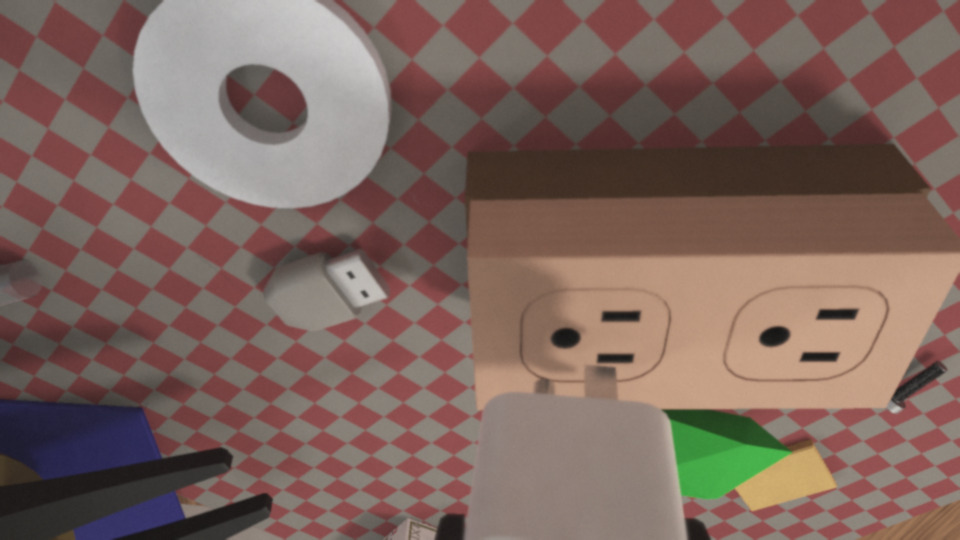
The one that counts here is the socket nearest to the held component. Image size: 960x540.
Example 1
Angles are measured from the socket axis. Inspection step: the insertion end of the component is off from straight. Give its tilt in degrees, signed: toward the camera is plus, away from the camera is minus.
-6°
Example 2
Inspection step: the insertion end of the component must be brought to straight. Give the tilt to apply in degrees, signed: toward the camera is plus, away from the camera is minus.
6°
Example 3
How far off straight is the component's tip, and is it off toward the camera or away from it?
6°, away from the camera
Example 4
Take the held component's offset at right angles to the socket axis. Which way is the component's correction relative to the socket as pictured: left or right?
Right
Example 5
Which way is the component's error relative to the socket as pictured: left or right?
Left
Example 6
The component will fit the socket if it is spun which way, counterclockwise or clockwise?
counterclockwise
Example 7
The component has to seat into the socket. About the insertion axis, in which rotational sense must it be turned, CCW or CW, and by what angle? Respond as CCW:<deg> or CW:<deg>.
CCW:2
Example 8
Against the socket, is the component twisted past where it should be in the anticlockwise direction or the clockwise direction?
clockwise
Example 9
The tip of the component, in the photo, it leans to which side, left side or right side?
right
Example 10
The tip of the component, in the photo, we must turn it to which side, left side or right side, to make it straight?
left
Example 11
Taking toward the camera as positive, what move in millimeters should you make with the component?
6.8 mm
